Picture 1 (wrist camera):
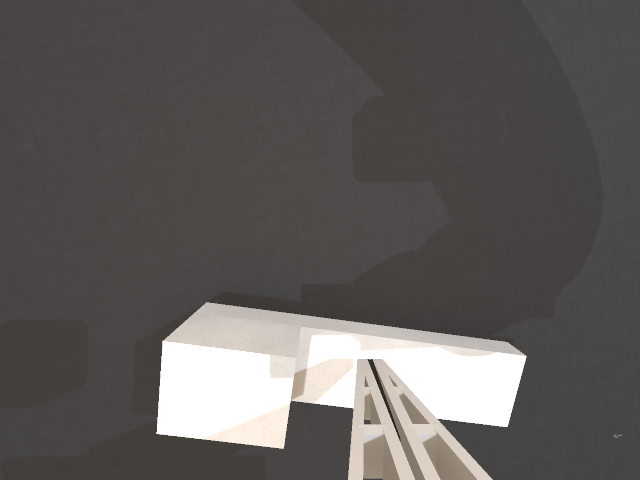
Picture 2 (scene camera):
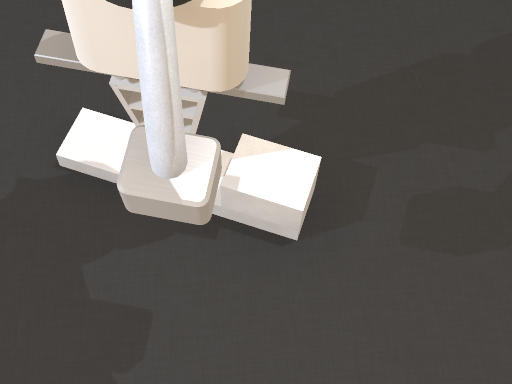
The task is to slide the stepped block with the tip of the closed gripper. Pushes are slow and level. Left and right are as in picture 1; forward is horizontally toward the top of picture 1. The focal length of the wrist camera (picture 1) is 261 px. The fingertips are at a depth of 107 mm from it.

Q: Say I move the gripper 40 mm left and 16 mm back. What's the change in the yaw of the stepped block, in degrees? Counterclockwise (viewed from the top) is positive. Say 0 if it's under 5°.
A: 0
